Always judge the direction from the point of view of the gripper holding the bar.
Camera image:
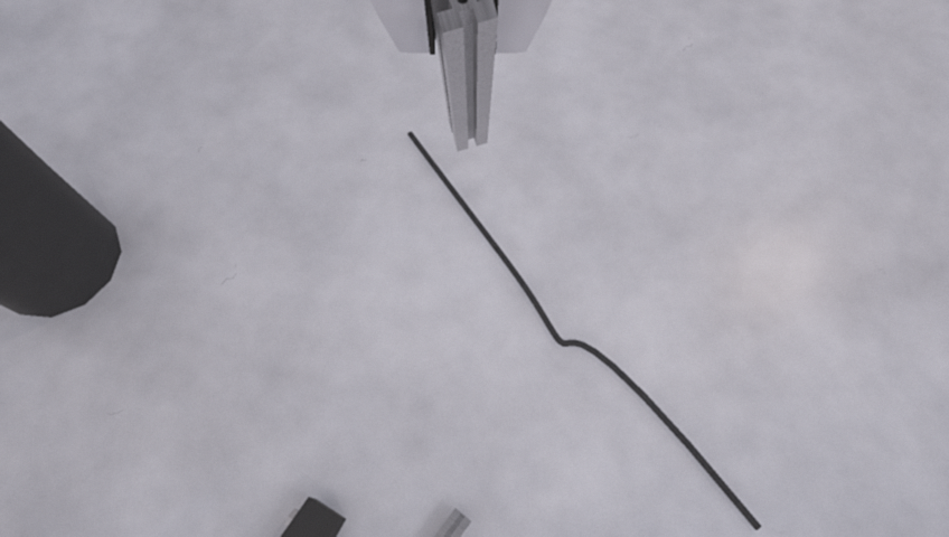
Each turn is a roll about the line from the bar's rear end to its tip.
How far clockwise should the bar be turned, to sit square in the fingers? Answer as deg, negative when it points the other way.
16
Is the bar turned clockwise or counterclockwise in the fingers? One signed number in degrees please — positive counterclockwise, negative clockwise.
16
